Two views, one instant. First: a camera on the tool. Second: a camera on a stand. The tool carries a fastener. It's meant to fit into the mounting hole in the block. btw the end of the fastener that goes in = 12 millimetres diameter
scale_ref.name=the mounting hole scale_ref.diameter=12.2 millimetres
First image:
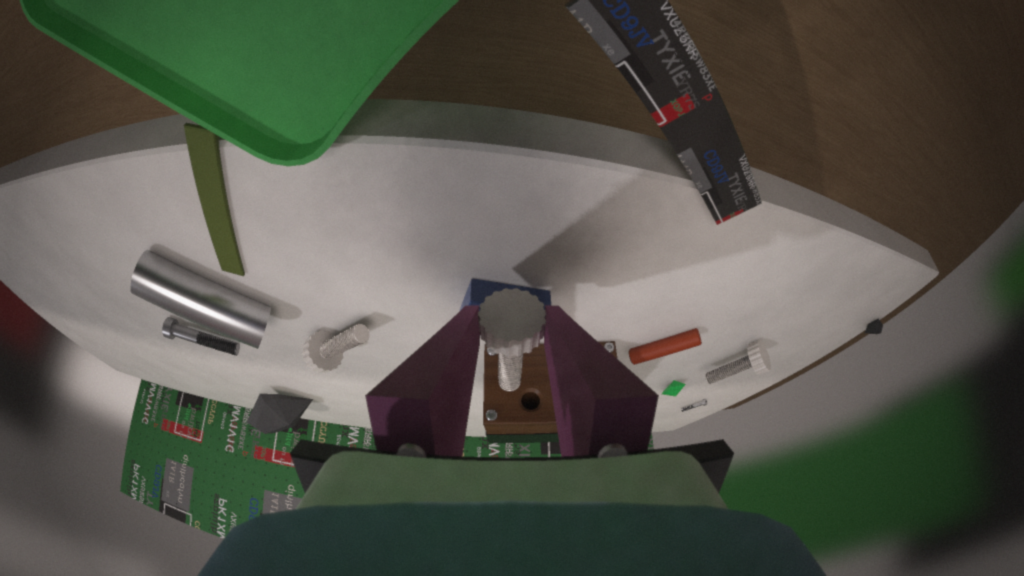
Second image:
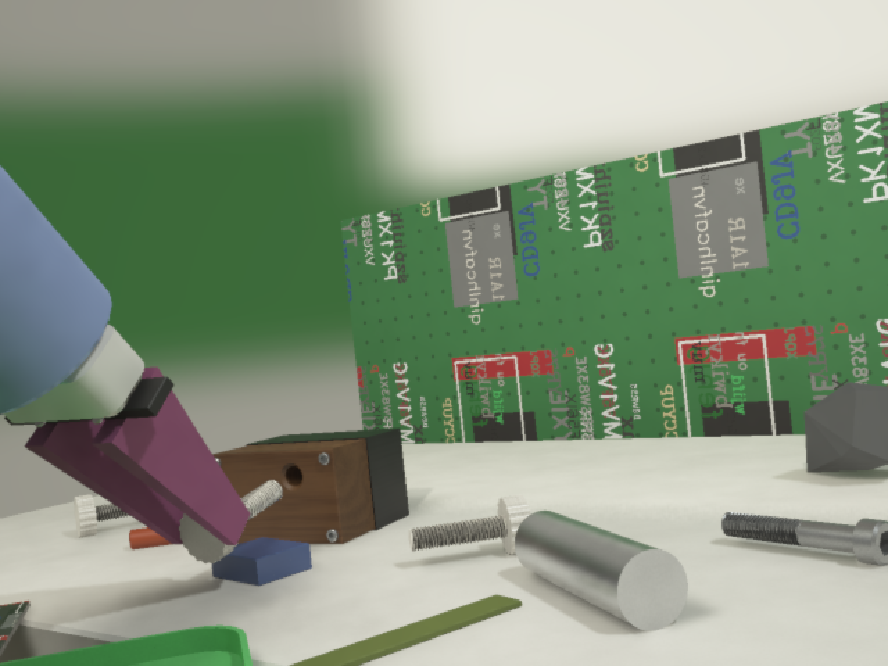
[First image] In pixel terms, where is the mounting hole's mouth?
(530, 400)
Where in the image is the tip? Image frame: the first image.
(509, 382)
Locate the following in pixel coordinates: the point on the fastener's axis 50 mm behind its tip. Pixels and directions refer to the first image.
(511, 327)
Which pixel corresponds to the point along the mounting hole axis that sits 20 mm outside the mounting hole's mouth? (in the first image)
(532, 391)
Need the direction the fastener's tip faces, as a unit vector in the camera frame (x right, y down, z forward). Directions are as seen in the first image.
[-0.02, 0.68, 0.73]
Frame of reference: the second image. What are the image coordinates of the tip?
(274, 490)
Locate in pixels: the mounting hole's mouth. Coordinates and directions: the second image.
(291, 476)
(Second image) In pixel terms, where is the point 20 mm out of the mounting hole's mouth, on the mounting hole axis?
(271, 483)
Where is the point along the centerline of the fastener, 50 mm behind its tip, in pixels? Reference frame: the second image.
(214, 528)
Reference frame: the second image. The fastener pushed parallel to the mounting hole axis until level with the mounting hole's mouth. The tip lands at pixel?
(310, 478)
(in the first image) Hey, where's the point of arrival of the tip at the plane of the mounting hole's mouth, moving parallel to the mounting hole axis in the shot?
(510, 398)
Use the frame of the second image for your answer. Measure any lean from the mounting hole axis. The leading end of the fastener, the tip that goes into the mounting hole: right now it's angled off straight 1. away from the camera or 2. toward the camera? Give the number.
2
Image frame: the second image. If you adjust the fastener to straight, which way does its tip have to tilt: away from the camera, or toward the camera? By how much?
Away from the camera, 4 degrees
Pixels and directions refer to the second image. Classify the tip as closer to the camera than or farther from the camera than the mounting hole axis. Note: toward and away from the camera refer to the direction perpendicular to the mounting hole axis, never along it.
Closer
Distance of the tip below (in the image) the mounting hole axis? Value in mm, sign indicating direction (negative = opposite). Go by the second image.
4.1
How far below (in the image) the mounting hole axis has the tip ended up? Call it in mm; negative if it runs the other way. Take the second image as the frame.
4.1
